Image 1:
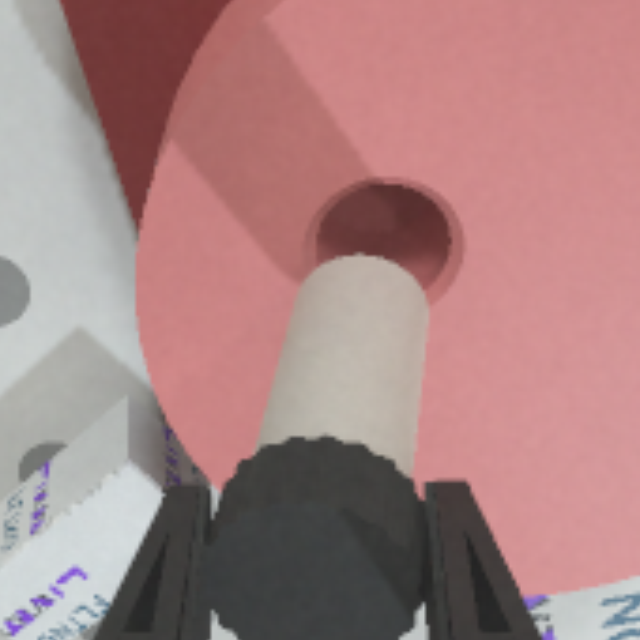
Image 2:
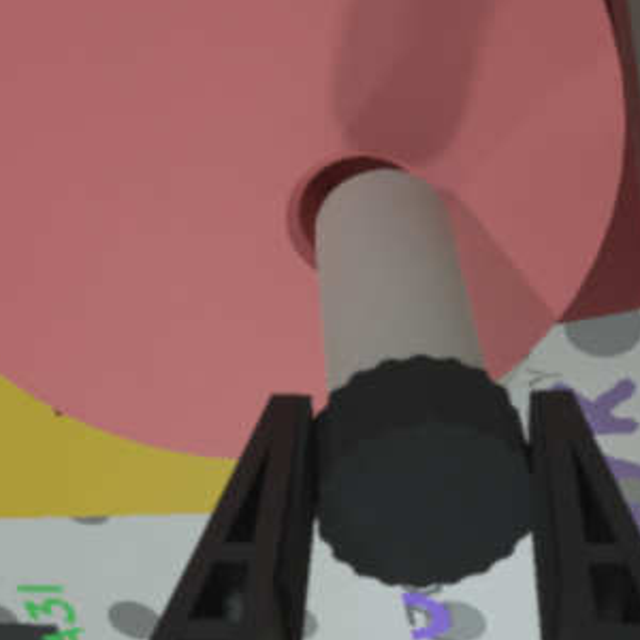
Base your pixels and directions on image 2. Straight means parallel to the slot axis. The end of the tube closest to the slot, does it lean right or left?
It leans left.

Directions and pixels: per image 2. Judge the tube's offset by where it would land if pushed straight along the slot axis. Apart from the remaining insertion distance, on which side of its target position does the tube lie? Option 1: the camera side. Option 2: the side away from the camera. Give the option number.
1

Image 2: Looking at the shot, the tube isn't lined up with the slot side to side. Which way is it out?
Right

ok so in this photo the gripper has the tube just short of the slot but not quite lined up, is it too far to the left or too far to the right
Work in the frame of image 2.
too far to the right
